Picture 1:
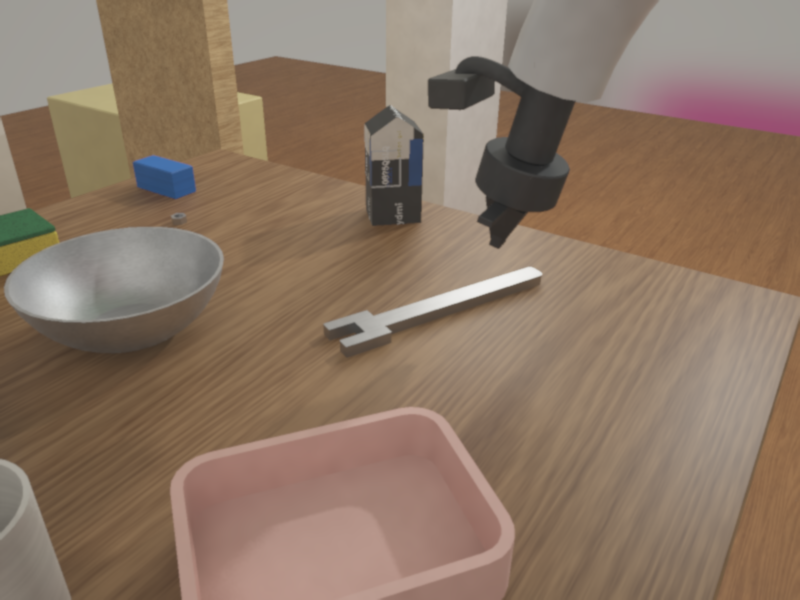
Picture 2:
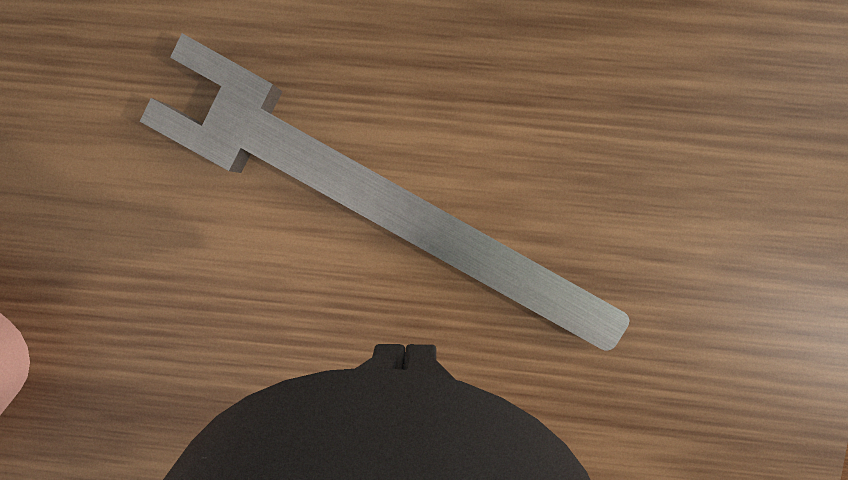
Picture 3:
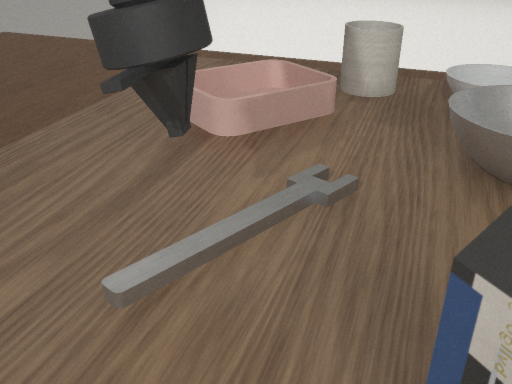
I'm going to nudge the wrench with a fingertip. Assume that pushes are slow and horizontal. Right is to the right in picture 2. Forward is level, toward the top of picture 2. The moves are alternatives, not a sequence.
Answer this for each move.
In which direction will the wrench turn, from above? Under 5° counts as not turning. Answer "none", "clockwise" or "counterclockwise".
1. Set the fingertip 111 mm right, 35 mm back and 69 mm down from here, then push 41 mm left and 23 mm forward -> none
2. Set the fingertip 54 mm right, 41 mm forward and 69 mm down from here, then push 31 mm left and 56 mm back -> clockwise
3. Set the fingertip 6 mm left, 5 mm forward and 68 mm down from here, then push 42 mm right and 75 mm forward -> counterclockwise
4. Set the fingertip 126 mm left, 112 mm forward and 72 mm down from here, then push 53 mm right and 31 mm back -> none
